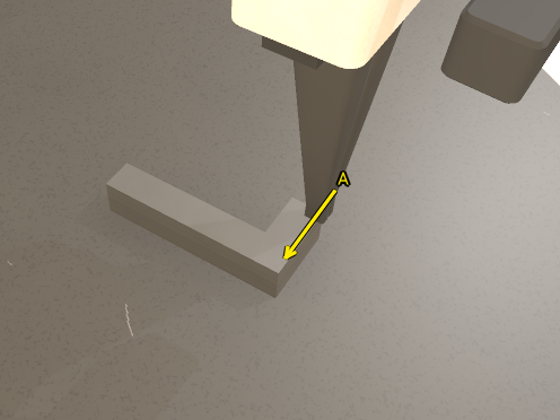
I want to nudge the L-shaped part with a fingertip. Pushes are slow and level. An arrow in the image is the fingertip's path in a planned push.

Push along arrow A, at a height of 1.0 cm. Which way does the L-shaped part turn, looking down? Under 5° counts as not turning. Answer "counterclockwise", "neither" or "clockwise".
clockwise

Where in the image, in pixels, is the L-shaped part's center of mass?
(217, 229)

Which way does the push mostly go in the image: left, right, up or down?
down
